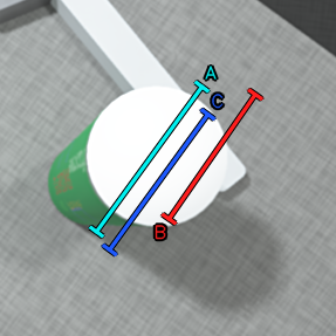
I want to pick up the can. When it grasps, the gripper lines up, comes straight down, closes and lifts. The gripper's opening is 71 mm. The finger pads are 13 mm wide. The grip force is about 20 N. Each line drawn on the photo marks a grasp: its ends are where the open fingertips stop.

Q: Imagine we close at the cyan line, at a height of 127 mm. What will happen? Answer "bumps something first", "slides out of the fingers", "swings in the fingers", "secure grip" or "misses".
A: secure grip
